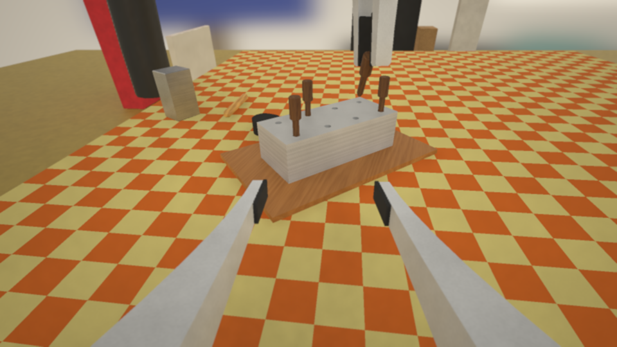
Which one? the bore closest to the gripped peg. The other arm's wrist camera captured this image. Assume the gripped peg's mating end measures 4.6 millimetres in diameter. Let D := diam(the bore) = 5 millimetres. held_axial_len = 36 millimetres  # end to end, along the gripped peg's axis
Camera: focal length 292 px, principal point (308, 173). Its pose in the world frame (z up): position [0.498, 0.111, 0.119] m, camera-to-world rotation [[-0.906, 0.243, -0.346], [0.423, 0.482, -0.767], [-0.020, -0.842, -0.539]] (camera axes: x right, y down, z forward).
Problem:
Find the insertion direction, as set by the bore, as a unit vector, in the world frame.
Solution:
[0.00, 0.00, -1.00]
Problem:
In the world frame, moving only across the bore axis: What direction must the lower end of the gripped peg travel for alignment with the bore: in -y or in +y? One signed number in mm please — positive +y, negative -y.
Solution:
-2
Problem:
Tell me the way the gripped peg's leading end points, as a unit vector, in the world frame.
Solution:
[-0.19, -0.49, -0.85]
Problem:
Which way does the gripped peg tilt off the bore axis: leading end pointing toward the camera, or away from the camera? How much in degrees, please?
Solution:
Away, 31°
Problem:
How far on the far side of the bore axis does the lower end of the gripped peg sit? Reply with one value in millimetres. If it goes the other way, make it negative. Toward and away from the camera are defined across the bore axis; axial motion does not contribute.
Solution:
-1
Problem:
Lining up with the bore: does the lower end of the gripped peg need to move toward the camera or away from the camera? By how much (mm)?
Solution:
Away, 1 mm
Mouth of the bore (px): (355, 118)
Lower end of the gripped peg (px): (359, 95)
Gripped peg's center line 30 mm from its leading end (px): (367, 62)
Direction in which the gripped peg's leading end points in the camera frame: [-0.02, 0.44, 0.90]
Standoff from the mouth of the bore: 18 mm
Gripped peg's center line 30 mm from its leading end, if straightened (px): (362, 50)
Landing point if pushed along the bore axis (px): (357, 118)
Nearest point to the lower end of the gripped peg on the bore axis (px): (357, 94)
